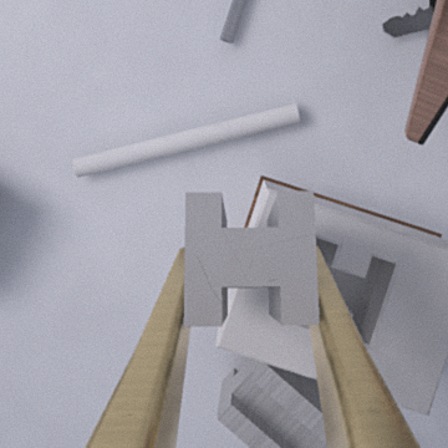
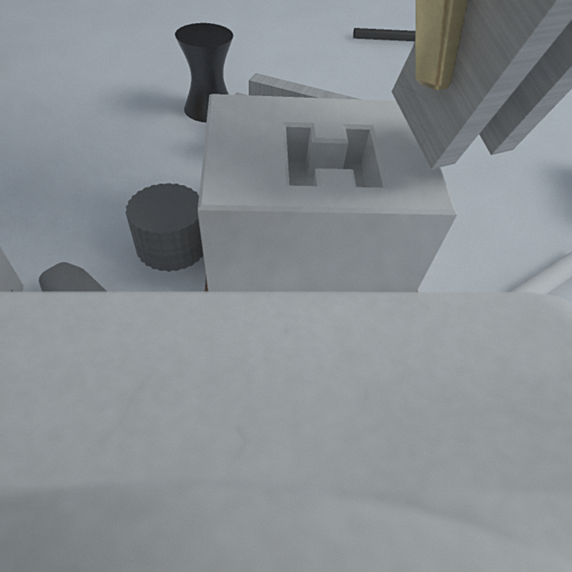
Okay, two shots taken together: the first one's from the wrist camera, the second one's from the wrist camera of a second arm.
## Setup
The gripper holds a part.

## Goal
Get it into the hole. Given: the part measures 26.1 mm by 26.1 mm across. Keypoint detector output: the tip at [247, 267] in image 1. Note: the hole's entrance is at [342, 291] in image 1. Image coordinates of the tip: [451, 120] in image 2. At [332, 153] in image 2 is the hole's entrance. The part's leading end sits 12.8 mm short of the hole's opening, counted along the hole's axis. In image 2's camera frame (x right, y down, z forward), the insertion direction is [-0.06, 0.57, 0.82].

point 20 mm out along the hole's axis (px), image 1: [355, 311]
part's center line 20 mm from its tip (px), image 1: [248, 263]
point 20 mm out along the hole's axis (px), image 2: [344, 89]
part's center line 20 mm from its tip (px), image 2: [492, 61]
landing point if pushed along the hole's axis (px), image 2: [436, 158]
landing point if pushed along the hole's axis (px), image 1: [247, 257]
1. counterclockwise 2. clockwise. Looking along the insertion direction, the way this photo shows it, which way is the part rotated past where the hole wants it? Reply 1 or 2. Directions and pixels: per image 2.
1
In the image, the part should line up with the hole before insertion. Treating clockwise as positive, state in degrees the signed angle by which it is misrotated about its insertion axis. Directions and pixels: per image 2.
-19°
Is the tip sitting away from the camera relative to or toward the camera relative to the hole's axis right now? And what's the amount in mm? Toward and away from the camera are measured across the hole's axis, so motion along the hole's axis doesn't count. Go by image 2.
9.7 mm away
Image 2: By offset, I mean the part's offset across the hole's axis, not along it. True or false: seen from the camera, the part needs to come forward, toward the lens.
True
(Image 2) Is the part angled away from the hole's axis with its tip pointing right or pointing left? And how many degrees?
9° left
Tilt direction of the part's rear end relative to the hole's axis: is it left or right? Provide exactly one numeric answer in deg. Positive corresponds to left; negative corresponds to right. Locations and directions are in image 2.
-9
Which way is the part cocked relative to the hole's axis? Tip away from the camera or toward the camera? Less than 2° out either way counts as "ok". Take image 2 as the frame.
away
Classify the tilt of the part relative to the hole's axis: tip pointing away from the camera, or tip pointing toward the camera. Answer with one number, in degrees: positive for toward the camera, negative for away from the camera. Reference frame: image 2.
-12
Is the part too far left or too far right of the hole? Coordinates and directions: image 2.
right
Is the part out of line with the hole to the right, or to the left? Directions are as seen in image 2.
right
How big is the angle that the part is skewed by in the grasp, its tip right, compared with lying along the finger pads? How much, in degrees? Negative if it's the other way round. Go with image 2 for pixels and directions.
1
